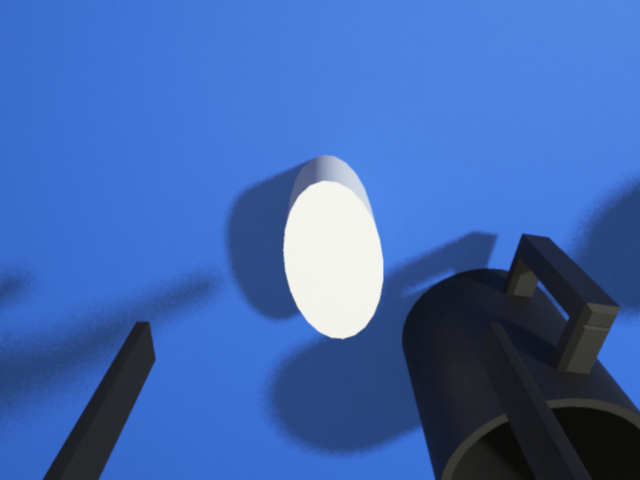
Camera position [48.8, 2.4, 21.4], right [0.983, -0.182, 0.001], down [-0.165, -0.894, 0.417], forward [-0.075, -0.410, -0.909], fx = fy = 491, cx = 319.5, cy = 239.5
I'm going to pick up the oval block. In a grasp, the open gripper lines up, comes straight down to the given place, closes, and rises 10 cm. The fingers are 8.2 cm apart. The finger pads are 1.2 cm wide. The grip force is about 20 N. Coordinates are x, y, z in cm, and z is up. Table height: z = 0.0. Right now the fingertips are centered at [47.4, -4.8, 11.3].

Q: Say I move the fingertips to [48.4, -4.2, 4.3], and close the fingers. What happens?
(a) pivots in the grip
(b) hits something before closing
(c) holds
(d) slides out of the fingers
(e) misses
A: e

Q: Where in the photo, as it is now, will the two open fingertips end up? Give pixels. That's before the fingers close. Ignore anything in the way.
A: [229, 207] and [449, 208]

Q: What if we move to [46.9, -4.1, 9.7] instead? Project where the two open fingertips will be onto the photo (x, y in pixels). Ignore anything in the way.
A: [143, 286] and [442, 287]

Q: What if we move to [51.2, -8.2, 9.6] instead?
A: [326, 376] and [595, 377]
